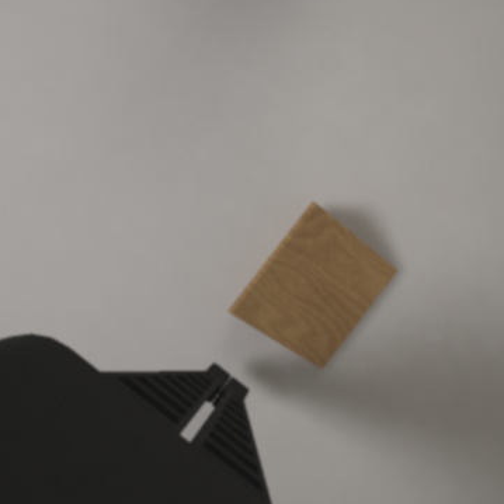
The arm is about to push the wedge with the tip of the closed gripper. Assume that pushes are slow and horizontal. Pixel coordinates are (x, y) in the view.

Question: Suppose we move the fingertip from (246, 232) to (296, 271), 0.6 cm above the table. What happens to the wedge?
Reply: It slides along with almost no turn.

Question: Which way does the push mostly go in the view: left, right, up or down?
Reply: right
